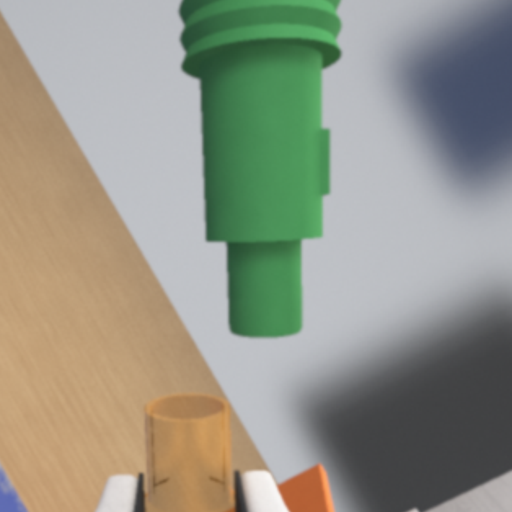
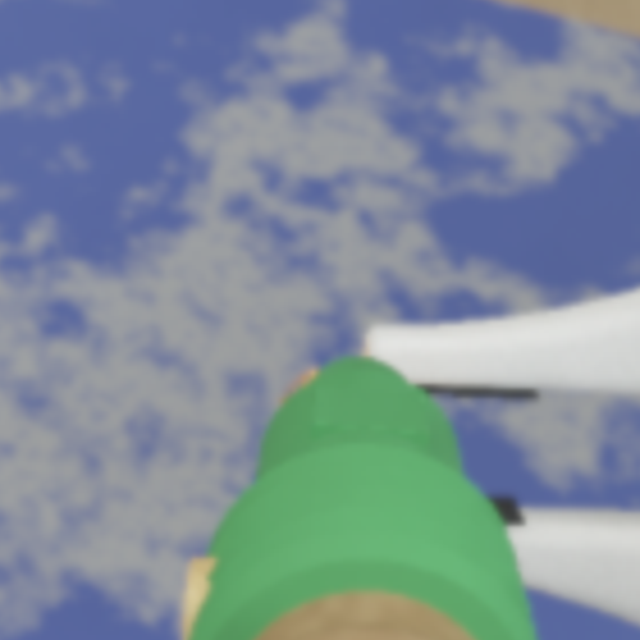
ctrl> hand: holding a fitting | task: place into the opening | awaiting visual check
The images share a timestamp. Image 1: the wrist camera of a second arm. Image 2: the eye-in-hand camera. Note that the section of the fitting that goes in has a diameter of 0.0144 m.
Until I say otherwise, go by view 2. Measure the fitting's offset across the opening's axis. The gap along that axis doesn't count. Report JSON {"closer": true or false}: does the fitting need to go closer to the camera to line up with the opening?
{"closer": false}
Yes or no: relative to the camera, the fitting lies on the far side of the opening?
No
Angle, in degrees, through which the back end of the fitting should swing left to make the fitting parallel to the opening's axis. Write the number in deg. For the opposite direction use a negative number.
0.0
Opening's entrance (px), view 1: [187, 406]
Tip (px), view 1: [265, 330]
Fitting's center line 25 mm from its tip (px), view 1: [262, 201]
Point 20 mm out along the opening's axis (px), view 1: [184, 309]
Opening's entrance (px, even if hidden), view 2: [341, 485]
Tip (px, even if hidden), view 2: [358, 410]
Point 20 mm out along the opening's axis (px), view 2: [340, 545]
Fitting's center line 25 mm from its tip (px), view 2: [359, 489]
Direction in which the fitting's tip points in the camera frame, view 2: [-0.03, -0.25, 0.97]
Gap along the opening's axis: 1.5 cm
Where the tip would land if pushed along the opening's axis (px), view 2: [358, 372]
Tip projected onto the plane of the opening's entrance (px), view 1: [265, 405]
